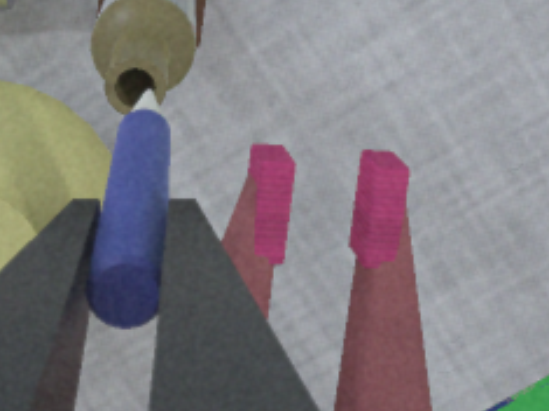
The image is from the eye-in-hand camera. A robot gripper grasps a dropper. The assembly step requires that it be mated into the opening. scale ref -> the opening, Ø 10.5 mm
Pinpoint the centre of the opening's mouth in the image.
(135, 88)
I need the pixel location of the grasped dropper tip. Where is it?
(149, 93)
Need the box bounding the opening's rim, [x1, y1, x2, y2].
[114, 68, 155, 107]
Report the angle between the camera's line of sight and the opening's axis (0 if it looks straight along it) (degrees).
16°
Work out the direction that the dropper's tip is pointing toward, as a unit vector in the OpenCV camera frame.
[-0.02, -0.18, 0.98]
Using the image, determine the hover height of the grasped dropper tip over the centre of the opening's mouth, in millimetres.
8.8 mm
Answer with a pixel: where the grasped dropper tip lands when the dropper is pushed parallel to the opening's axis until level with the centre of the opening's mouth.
(150, 83)
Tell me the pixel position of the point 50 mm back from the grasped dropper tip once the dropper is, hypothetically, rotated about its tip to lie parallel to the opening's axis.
(139, 165)
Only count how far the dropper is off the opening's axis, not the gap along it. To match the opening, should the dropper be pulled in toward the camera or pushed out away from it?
Pushed out
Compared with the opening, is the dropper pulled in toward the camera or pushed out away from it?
Pulled in
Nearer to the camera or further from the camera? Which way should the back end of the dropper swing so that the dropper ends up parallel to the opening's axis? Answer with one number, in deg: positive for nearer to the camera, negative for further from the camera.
-2
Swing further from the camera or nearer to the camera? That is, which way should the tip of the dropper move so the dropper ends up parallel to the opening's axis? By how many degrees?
nearer, 2°
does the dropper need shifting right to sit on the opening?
no
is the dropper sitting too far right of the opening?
yes
